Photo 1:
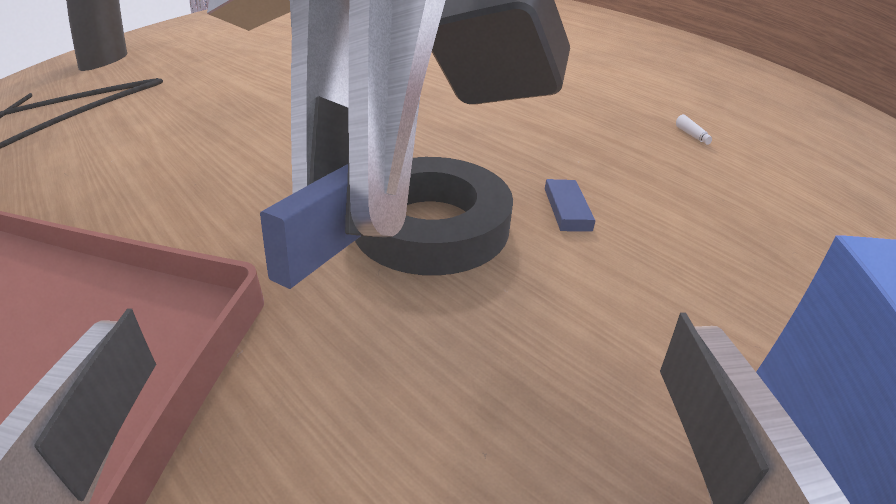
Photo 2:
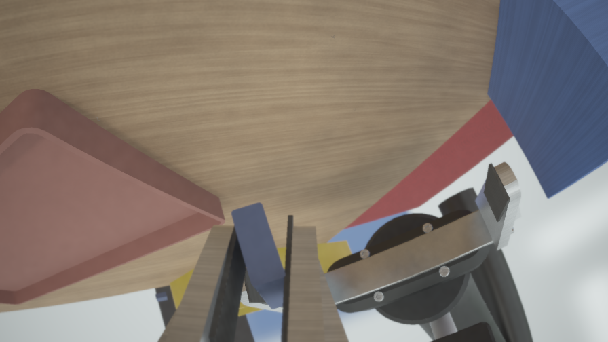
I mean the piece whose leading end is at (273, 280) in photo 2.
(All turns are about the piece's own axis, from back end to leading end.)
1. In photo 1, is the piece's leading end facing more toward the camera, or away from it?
Toward
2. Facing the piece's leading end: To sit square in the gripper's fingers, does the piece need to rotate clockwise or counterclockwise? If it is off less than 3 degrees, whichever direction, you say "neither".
Counterclockwise
